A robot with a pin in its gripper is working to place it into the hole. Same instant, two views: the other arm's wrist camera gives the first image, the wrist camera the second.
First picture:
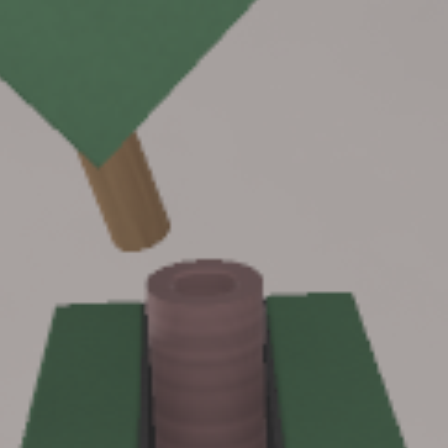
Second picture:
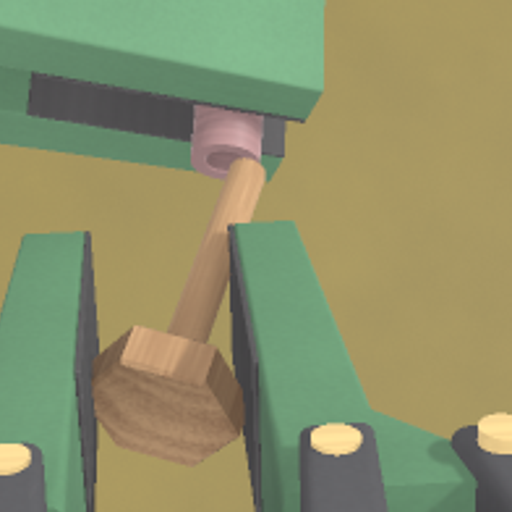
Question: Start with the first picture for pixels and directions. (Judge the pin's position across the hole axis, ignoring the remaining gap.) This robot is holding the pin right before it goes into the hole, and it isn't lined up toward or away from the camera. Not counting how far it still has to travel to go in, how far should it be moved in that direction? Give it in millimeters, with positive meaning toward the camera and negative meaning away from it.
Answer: +2 mm

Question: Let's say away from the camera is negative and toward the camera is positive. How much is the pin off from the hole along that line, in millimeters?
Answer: -2 mm

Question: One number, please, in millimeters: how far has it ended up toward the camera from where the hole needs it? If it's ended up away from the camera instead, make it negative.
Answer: -2 mm

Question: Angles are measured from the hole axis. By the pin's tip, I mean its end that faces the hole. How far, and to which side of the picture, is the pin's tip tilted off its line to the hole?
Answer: 14.4° to the right

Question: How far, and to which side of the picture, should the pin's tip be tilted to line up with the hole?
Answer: 14.4° to the left

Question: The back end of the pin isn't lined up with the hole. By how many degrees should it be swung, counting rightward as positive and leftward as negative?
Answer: +14.4°

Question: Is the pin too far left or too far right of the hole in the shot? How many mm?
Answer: Left, 5 mm

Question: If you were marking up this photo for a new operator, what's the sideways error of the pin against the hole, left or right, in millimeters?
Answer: Left, 5 mm

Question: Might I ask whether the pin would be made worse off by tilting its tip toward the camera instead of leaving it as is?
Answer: No

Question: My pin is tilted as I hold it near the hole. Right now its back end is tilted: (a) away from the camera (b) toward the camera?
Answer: b
